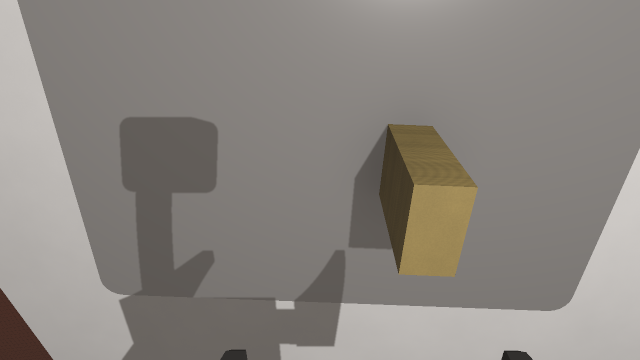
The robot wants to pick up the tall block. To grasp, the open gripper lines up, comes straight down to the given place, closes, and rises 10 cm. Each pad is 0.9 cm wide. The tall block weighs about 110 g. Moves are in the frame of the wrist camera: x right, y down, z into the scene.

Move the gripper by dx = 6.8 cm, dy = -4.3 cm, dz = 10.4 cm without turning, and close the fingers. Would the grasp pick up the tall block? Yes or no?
No

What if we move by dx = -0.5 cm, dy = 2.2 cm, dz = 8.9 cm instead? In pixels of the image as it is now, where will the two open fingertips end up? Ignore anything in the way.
[270, 320] and [409, 321]

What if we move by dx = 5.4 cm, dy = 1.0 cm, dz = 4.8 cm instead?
[402, 327] and [578, 327]
